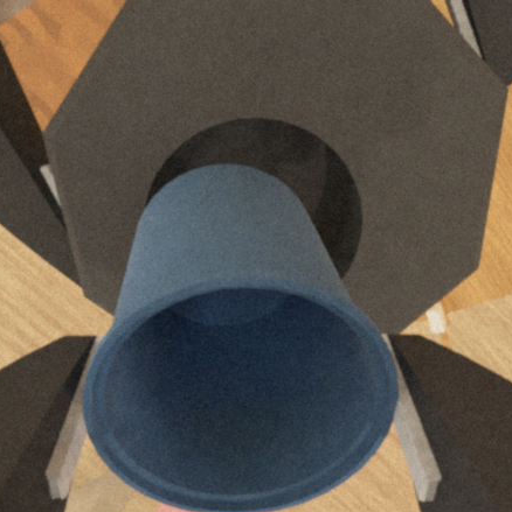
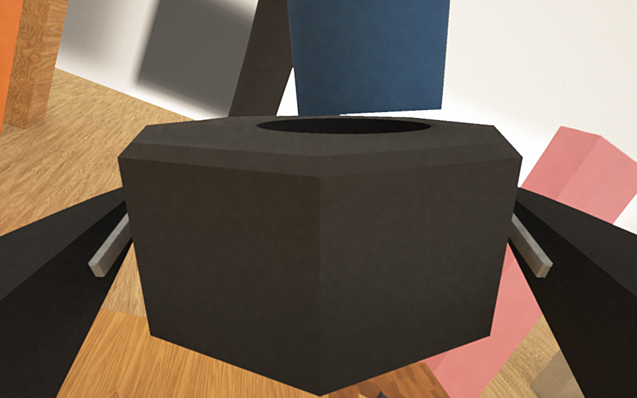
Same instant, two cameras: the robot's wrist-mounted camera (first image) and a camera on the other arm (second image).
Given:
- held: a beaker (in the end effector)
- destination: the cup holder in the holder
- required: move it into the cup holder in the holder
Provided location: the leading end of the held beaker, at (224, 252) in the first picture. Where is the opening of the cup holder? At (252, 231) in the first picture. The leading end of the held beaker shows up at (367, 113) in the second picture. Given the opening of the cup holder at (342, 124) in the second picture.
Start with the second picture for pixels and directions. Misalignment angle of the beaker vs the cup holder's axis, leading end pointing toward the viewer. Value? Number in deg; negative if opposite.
3
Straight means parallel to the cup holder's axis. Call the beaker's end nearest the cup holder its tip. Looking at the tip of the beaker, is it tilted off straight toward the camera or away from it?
Toward
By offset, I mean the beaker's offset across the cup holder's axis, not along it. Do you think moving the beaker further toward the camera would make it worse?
No
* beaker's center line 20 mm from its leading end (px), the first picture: (229, 305)
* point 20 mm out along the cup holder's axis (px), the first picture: (254, 277)
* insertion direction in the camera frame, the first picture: [0.03, -0.56, 0.83]
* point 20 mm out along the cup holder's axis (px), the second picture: (343, 38)
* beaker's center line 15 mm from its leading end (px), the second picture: (366, 50)
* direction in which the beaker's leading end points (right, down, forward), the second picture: [0.05, 0.97, 0.24]
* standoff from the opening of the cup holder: 2.6 mm
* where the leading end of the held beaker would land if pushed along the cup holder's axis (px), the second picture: (367, 123)
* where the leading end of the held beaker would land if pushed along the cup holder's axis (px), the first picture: (224, 247)
